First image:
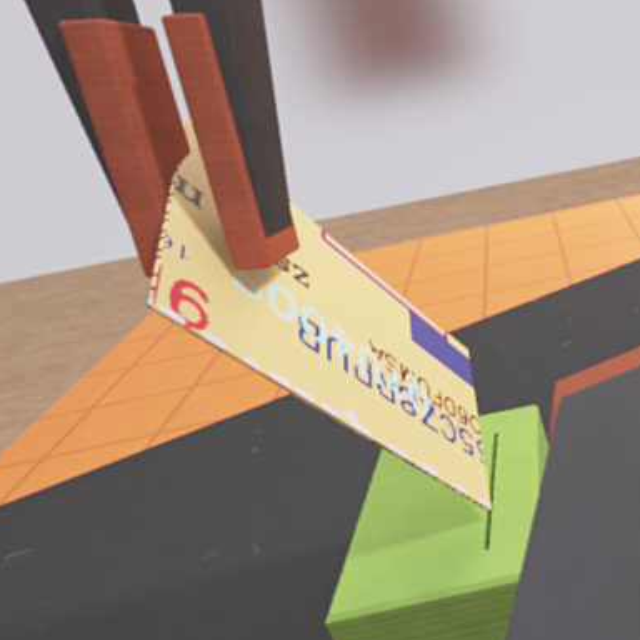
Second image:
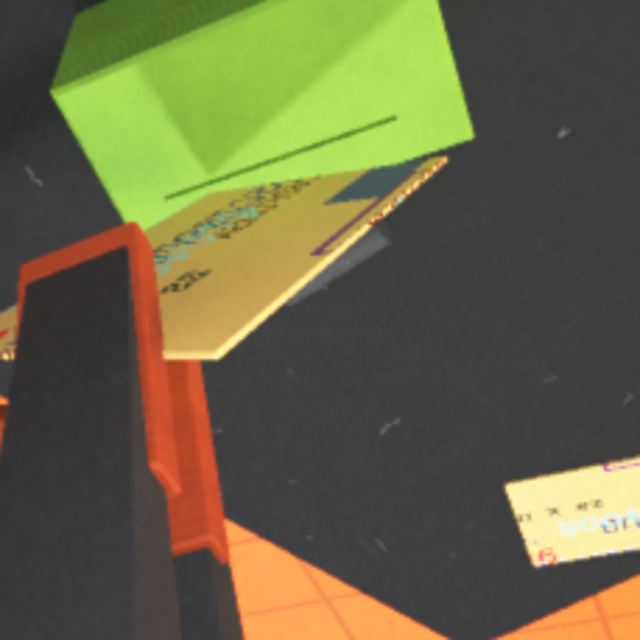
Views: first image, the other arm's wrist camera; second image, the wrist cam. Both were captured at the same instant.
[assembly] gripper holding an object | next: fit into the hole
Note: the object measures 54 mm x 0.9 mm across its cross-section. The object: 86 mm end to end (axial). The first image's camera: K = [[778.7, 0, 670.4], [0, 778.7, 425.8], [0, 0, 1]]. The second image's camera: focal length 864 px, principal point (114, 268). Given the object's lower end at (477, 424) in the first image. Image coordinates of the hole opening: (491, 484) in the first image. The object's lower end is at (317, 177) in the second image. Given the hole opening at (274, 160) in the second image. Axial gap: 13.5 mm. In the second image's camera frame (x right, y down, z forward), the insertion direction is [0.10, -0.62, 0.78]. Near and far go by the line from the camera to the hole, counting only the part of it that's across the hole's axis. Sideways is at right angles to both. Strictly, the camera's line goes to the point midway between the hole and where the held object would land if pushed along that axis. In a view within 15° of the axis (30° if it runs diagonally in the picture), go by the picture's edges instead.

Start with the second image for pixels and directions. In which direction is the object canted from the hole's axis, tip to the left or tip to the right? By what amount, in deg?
right, 27 deg

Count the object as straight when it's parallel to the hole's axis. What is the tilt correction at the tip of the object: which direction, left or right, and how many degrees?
Left, 27°

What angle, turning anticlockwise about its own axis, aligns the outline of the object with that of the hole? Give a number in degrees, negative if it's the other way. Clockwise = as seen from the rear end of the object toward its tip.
1

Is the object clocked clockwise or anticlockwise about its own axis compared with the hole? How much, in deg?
clockwise, 1 deg

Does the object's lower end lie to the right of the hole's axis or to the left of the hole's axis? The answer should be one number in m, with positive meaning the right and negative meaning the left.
0.0085

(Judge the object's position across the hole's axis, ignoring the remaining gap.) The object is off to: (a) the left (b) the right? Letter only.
b

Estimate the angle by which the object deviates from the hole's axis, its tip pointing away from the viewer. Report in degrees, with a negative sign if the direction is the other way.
18

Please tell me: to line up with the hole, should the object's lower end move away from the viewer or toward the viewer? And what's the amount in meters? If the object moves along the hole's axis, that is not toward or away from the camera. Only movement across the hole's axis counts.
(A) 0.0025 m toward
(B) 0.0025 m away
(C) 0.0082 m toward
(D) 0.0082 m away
B

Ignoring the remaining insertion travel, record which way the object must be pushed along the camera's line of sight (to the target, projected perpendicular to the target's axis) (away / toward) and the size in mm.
Away, 2.5 mm

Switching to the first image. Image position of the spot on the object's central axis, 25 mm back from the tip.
(411, 376)

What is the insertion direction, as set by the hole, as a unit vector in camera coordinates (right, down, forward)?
[0.15, 0.85, 0.51]

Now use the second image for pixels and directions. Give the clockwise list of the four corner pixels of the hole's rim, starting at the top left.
(167, 195), (390, 116), (392, 121), (169, 199)

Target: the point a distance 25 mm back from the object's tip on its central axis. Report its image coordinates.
(261, 215)

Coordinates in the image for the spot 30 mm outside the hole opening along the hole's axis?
(281, 239)

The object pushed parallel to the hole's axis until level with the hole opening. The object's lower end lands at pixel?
(312, 144)

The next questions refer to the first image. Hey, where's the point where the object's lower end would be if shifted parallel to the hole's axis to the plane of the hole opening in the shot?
(491, 467)
